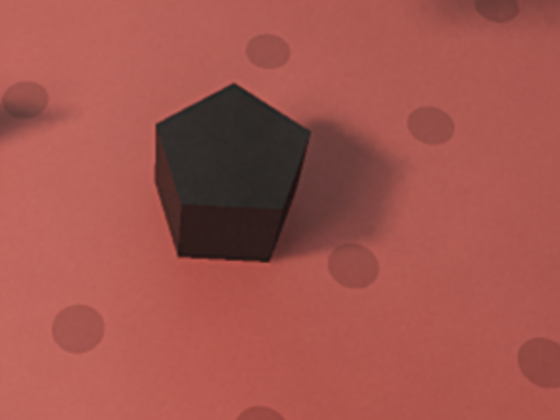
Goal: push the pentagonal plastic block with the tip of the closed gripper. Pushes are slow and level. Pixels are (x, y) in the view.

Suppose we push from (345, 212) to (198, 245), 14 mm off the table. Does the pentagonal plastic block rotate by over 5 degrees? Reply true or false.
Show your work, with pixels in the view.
In the view, it goes mostly left.
The center of mass is at (228, 178).
The push's line passes below the center of mass.
Pushing left, below the center of mass, turns it clockwise.
Answer: true
